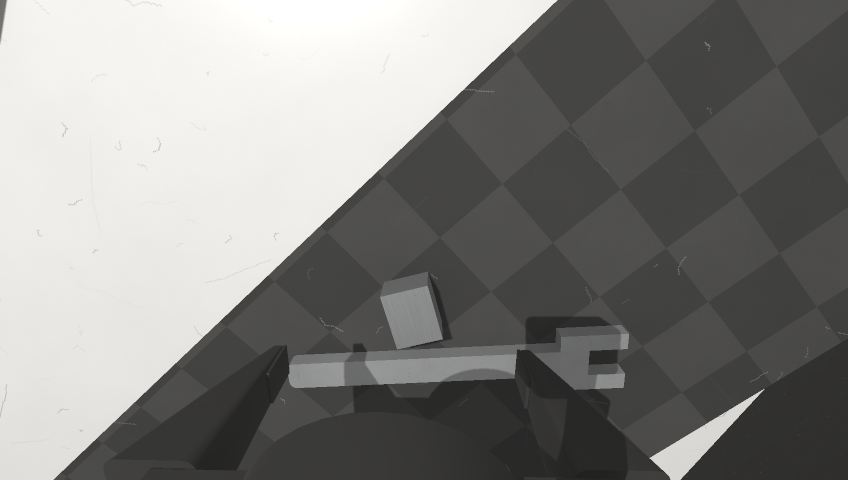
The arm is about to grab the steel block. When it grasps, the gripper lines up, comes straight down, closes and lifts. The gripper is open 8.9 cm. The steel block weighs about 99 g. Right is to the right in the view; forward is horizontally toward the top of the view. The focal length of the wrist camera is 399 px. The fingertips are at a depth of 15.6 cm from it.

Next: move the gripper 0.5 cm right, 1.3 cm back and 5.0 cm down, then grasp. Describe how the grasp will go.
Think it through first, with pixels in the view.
Open fingertips: (333, 324) and (504, 327)
Their height above the table: 0.9 cm
Way in: clear.
The fingers overlap it by 0.9 cm from their tips.
Width at the pads: 2.6 cm
Once gripped, the pads press on it about 10° from head-on.
Weight: about 99 g
Center of mass: (412, 309), 1.0 cm horizontally from the middle of where it's gripped
The pads can hold that.
Answer: It's held firmly, and lifts cleanly.

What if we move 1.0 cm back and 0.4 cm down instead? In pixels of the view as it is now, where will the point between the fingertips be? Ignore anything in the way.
(402, 376)

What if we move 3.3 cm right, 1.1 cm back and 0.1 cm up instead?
(484, 388)
